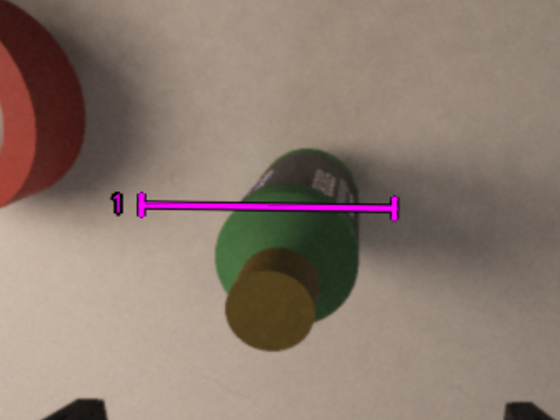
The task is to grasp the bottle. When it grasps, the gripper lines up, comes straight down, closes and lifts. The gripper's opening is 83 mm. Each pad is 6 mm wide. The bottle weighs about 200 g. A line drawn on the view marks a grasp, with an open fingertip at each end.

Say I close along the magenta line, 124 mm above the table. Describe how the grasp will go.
The fingers miss it, and close on air.
